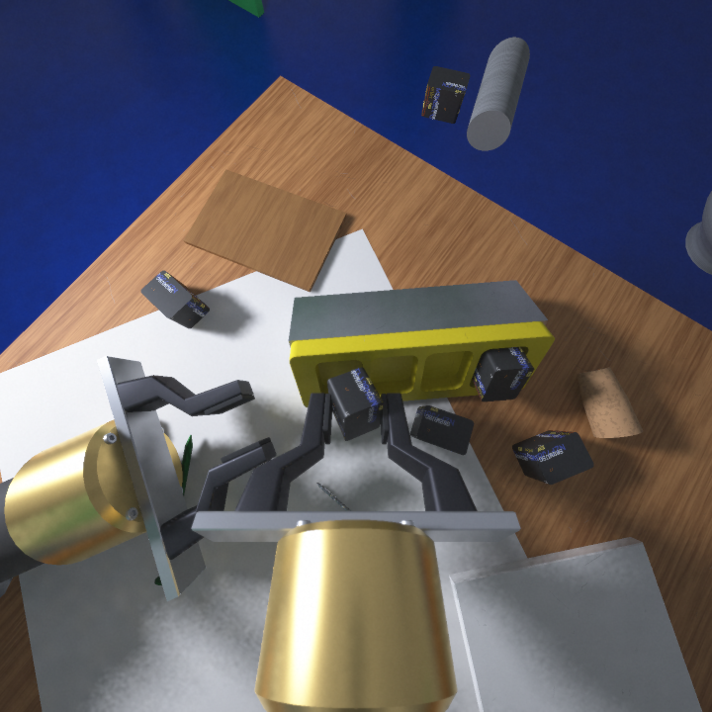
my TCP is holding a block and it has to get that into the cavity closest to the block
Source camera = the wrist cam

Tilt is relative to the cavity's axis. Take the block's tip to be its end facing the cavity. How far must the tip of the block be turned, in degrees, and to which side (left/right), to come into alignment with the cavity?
20.6 degrees, right
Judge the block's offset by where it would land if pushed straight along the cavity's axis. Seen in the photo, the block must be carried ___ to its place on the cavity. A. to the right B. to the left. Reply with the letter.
B
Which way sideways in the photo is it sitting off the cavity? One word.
right
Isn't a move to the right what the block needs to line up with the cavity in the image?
No
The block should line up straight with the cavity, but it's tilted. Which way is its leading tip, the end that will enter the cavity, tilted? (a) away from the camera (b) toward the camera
b
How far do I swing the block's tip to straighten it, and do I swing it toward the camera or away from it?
4.2°, away from the camera
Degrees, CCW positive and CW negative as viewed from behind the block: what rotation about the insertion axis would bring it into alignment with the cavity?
2.8°
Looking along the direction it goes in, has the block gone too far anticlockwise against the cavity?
No
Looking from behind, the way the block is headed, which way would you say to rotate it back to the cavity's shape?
Counterclockwise.
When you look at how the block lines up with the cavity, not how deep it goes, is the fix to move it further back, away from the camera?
Yes
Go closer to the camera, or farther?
Farther.
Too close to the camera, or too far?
Too close.
